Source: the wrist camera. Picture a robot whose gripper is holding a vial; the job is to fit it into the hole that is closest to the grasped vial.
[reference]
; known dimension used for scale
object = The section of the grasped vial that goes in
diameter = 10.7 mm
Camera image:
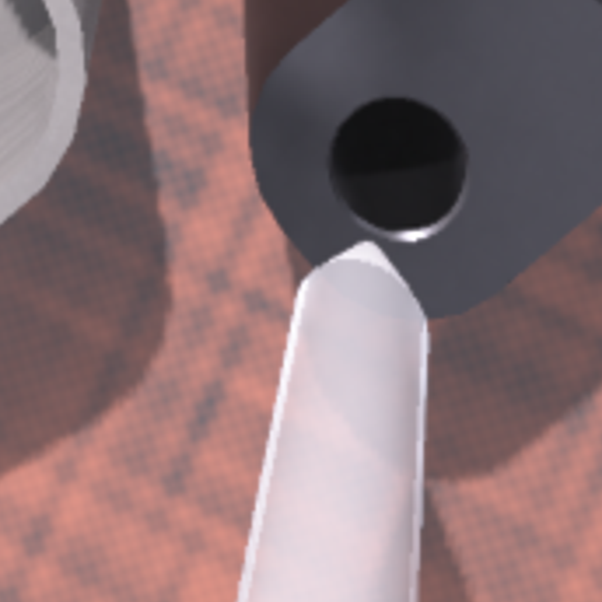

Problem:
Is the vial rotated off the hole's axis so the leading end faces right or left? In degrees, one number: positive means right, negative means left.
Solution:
10

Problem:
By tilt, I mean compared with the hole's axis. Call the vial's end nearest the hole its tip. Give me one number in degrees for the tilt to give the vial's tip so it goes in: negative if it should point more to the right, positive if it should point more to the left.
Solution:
+10°

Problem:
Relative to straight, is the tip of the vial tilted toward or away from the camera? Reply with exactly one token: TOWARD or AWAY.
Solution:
AWAY

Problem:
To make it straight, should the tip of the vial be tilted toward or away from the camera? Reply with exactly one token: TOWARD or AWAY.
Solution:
TOWARD
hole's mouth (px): (398, 167)
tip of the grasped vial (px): (368, 258)
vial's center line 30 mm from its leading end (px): (337, 524)
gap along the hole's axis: 11.6 mm
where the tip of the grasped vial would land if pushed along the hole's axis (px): (354, 183)
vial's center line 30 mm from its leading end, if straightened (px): (420, 539)
